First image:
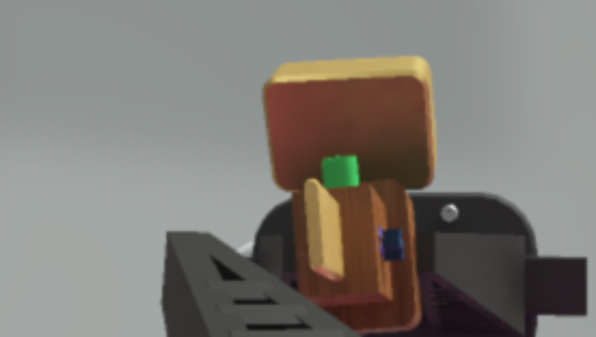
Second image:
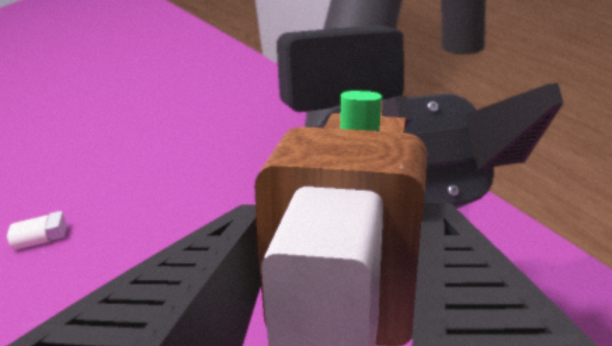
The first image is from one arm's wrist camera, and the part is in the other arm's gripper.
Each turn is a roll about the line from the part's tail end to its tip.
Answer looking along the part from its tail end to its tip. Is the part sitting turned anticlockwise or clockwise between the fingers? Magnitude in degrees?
clockwise, 5°
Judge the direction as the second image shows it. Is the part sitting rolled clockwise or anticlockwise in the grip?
clockwise
